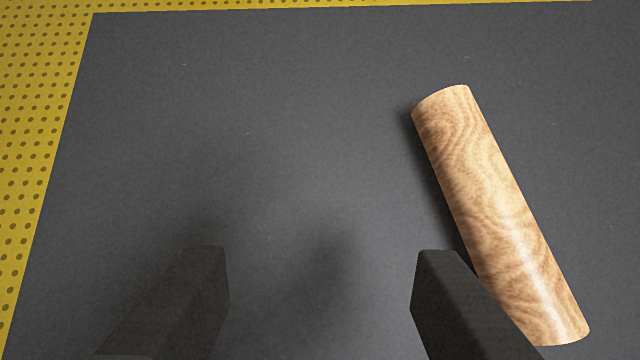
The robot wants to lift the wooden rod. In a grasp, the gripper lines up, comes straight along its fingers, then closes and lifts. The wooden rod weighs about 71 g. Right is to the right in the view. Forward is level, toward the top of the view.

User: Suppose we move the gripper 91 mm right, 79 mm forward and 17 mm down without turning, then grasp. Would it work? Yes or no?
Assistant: No
